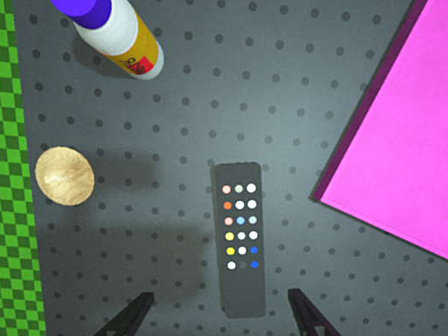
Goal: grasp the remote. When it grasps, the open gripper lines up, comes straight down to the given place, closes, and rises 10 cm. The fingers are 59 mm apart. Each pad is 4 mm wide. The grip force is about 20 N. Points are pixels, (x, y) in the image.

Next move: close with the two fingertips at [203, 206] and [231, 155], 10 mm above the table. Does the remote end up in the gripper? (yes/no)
no
